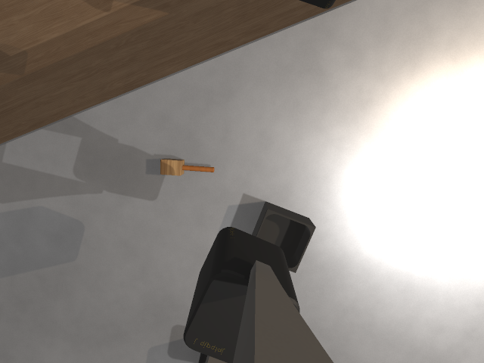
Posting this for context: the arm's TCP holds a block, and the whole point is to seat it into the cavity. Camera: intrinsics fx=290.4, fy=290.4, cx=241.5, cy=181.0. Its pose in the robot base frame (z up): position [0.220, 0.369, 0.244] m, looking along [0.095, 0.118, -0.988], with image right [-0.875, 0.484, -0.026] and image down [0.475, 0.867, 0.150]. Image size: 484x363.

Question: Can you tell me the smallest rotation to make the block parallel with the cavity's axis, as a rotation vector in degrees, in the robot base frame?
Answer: [6, -1, 0]

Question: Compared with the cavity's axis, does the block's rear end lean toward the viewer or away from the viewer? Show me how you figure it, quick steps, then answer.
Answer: Leading end at [241, 265]
30 mm back along its center line: [241, 305]
If it were straight, that would be at [239, 299]
The difference has a component of 7.1 px away from the viewer
At about 2.36 px/mm, that's 7.1 / 2.36 = 3.0 mm
Its rear end leans asin(3.0 / 30) = 6° that way, so its leading end points toward the viewer
Answer: Away

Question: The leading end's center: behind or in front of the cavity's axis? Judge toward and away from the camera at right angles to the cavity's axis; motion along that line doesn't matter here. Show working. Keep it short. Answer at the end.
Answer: Leading end at [241, 265], cavity at [281, 241]
Gap along the axis ≈ 85.3 mm
Pushed straight in, it lands at [244, 218]
Its miss has a component of 28.1 px toward the viewer
Scale that way ≈ 1.22 px/mm
Offset = 28.1 / 1.22 = 23.0 mm
Answer: In front

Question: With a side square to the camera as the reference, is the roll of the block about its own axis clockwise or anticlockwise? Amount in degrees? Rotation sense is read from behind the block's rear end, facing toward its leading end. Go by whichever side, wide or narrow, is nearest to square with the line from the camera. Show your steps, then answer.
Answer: Across its leading end, its midline runs from [210, 253] to [271, 278]
Square to the camera, that would run from [207, 265] to [274, 265]
So it's rolled about 24° clockwise
Answer: 24° clockwise

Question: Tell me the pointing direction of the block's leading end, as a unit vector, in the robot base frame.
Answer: [-0.03, -0.10, -0.99]

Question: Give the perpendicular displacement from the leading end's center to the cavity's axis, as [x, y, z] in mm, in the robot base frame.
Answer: [-16.8, 30.8, 0.0]

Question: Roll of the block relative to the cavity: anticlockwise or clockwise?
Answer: Clockwise

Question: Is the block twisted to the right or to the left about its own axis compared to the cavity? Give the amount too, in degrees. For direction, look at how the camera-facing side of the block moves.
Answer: 4° right

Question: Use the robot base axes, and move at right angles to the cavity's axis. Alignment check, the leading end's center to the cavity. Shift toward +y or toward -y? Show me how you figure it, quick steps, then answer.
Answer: Move to the right ≈ 26.5 mm, along [-0.94, 0.35, 0.00]
Move away from the viewer ≈ 23.0 mm, along [0.35, 0.94, 0.00]
y: 26.5 × 0.35 + 23.0 × 0.94 = 30.9 mm
Answer: +y

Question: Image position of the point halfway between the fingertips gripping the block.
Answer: [238, 307]

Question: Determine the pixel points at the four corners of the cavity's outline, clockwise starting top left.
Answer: [268, 211], [313, 228], [294, 271], [250, 254]

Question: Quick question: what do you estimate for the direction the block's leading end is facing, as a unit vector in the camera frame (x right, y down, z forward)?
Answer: [0.00, -0.25, 0.97]

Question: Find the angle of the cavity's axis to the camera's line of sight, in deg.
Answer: 21
